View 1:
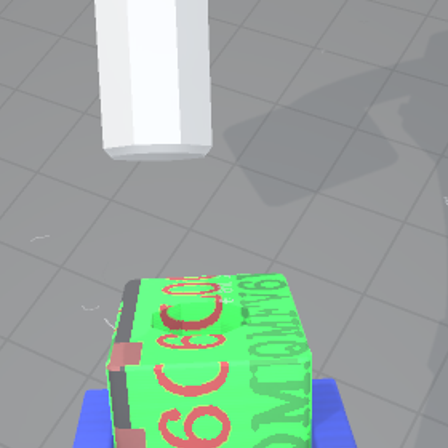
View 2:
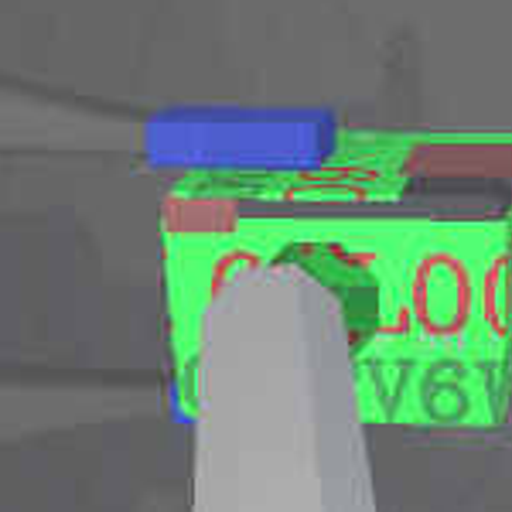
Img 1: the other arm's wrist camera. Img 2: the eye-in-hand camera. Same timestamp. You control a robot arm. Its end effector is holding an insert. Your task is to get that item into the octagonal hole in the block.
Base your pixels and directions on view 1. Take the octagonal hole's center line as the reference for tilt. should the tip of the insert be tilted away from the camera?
yes
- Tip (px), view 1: (158, 157)
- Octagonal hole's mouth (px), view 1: (200, 317)
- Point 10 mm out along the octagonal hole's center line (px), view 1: (197, 247)
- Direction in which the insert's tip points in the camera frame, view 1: [0.03, 0.97, 0.23]
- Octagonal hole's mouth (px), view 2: (317, 304)
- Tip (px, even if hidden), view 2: (273, 330)
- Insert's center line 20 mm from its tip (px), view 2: (278, 405)
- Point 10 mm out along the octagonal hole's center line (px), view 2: (299, 334)
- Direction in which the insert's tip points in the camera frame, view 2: [-0.07, -0.51, 0.85]
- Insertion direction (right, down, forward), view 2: [0.17, -0.50, 0.85]
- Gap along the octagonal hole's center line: 22 mm
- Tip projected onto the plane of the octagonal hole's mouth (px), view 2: (316, 265)
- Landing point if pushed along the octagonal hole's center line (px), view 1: (169, 319)
